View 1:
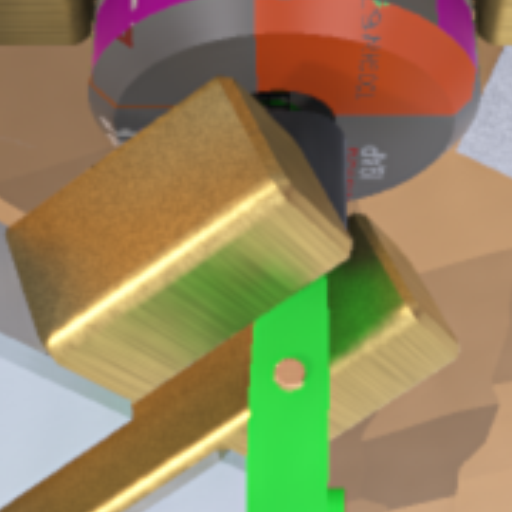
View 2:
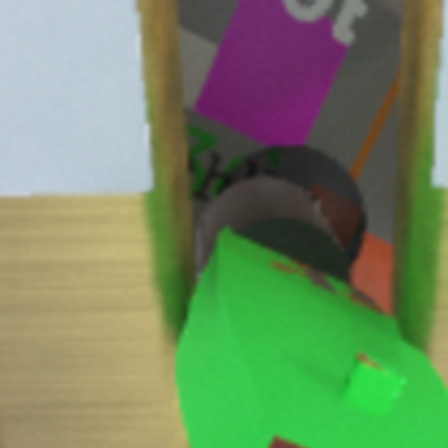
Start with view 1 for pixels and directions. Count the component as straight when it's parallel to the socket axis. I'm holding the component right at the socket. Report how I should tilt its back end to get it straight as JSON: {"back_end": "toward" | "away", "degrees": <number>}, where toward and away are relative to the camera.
{"back_end": "away", "degrees": 6.1}
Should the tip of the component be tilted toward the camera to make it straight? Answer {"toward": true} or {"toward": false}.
{"toward": true}
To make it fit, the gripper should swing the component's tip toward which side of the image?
Left
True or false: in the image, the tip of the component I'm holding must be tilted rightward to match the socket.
False
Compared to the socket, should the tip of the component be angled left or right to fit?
Left.
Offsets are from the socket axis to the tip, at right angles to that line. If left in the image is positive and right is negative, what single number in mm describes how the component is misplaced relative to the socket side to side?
-1.6 mm
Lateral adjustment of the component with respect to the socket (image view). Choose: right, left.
Left
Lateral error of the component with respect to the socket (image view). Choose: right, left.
Right
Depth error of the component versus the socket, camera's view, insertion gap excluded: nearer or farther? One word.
farther
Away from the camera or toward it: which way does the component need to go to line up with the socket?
toward
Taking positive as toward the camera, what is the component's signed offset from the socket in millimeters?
-1.0 mm
